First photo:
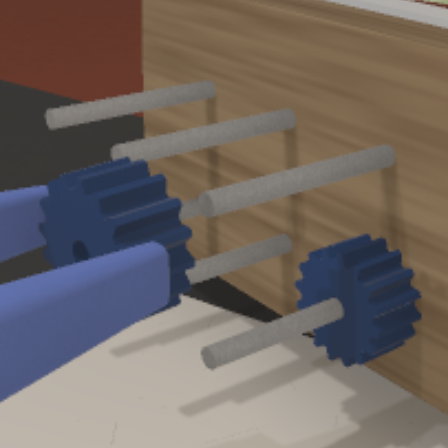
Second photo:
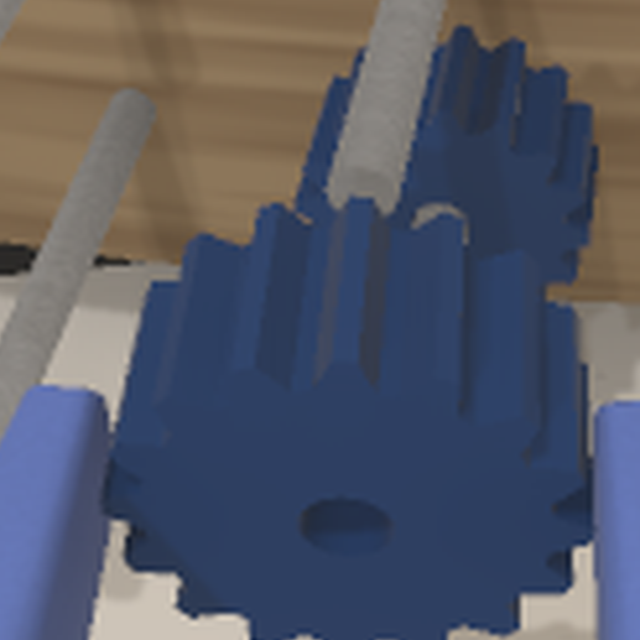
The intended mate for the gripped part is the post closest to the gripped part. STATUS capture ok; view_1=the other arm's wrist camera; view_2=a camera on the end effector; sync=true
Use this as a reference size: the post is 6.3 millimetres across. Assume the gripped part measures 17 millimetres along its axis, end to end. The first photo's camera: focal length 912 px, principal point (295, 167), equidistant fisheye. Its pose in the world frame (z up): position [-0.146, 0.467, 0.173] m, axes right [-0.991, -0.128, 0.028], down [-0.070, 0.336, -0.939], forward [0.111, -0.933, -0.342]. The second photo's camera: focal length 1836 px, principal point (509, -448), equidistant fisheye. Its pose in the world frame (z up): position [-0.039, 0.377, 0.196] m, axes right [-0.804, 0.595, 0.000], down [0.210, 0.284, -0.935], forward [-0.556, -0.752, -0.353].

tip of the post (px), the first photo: (205, 205)
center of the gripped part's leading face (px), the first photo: (144, 233)
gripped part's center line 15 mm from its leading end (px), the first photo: (89, 252)
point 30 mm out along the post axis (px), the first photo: (95, 235)
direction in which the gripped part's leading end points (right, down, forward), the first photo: [0.69, -0.23, 0.68]
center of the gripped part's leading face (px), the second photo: (360, 362)
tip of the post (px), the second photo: (361, 194)
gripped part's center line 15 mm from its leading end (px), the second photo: (347, 504)
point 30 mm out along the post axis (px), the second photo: (294, 446)
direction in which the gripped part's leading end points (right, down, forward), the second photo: [0.00, -0.35, 0.94]
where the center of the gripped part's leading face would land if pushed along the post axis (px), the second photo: (397, 209)
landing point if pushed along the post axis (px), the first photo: (213, 214)
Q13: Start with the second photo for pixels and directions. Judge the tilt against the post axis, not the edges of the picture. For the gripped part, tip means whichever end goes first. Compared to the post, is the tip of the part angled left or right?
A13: Left.
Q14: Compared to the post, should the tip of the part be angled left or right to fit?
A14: Right.
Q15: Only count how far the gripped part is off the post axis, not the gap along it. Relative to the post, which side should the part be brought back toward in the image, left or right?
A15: Left
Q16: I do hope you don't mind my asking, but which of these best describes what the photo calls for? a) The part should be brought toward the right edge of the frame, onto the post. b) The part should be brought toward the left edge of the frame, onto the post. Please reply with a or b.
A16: b
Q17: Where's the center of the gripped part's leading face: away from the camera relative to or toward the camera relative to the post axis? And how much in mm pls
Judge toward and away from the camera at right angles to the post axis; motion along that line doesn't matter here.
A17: away, 1 mm
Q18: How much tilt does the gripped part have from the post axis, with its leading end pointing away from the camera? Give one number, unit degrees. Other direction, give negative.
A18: 1
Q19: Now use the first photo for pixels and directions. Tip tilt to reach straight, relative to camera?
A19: 5° toward the camera.
